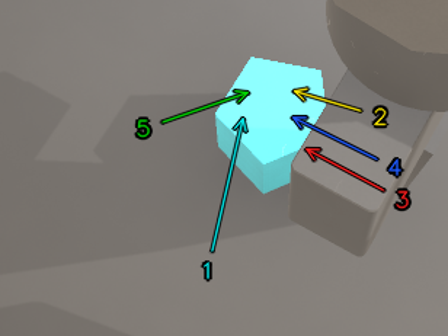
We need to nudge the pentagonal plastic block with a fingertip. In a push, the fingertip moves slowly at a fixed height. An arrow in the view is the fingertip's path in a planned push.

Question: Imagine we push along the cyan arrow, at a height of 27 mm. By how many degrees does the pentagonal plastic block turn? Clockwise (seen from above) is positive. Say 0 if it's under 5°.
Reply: 18

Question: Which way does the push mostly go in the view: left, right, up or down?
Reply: up

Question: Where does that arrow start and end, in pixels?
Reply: From (212, 251) to (242, 118)
